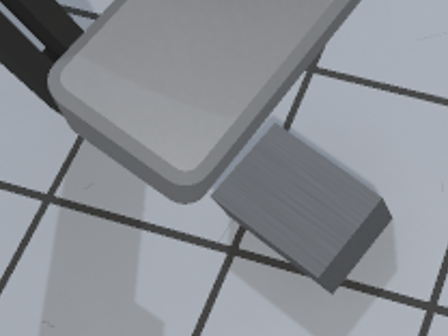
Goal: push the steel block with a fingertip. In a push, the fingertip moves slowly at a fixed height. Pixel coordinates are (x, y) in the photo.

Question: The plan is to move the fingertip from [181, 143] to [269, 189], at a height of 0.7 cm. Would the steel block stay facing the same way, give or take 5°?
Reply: Yes.
